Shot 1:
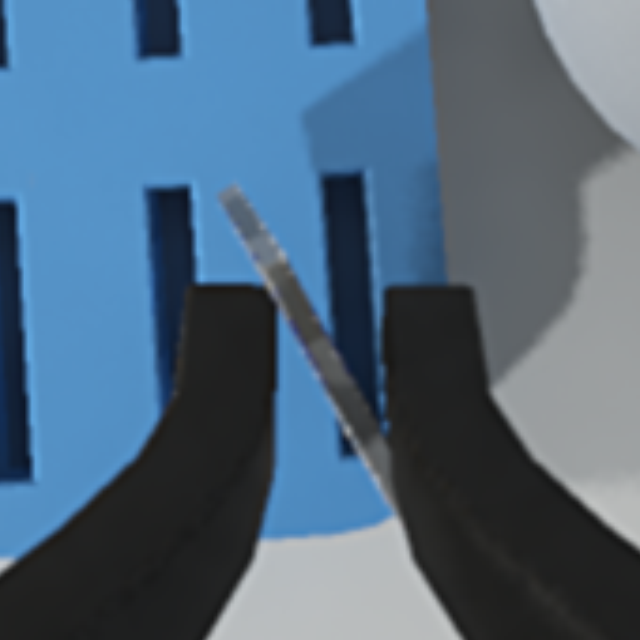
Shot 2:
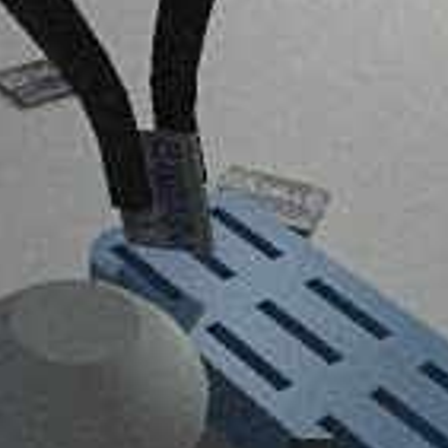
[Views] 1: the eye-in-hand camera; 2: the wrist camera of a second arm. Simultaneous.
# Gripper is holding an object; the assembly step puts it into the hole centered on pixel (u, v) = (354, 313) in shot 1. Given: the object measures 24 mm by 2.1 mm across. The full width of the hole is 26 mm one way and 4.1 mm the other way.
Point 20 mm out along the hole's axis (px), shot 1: [359, 319]
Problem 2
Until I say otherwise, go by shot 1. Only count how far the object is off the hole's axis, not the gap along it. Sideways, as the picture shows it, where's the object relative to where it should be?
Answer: Too far left
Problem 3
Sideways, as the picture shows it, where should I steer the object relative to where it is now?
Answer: Further right
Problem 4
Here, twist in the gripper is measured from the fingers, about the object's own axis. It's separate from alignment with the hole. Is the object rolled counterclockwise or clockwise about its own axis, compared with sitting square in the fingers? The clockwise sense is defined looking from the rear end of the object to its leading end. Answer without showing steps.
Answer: Counterclockwise
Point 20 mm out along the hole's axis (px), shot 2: [152, 204]
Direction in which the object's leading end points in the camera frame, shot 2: [0.18, 0.82, 0.54]
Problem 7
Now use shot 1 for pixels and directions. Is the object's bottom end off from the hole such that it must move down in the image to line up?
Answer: Yes
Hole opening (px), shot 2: [146, 271]
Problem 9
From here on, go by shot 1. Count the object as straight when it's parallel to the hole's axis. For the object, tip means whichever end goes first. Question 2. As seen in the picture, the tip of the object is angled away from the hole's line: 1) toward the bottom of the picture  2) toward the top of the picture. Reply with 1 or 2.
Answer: 2
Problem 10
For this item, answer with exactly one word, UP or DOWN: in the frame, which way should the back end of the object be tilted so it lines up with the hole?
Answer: UP
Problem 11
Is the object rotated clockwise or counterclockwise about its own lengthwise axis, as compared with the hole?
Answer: Counterclockwise
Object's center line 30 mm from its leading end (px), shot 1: [344, 393]
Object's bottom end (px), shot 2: [170, 248]
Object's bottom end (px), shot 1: [288, 303]
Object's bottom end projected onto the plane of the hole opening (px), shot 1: [289, 302]
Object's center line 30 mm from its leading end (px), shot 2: [150, 139]
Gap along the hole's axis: 5.8 mm
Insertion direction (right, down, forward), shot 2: [-0.05, 0.78, 0.63]
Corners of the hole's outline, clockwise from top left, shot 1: [321, 174], [365, 171], [387, 453], [342, 456]
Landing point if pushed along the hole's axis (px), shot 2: [168, 267]
